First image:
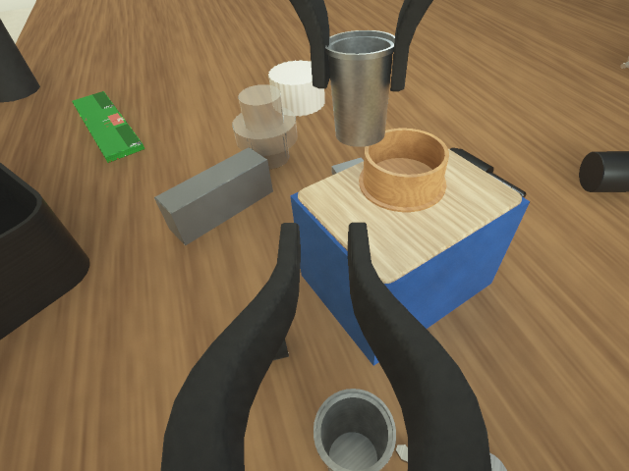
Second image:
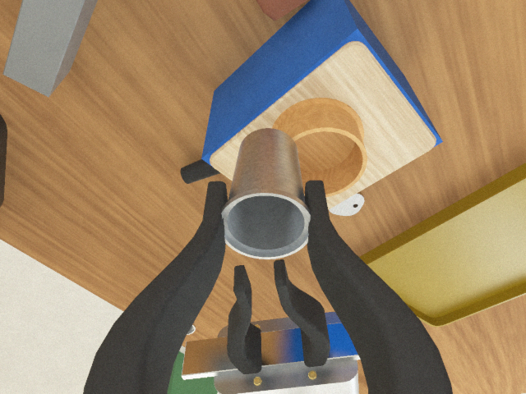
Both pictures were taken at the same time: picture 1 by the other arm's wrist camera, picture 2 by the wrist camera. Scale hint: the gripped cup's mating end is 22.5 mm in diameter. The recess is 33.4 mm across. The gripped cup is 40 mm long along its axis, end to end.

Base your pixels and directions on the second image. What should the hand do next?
Swing the gripped cup's back end 4 degrees away from the camera, pivoting on its tip. Shift the gripped cup 20.0 mm right and 10.7 mm away from the camera. Then guide it straight in.
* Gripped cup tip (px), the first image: (360, 134)
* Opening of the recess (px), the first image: (406, 150)
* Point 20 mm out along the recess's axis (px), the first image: (411, 109)
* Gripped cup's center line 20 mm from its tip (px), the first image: (360, 91)
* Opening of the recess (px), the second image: (320, 165)
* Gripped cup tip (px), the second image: (268, 153)
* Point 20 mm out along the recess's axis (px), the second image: (327, 201)
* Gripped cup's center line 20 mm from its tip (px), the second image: (267, 186)
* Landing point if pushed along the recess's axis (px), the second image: (268, 150)
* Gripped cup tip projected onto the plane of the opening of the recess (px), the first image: (360, 137)
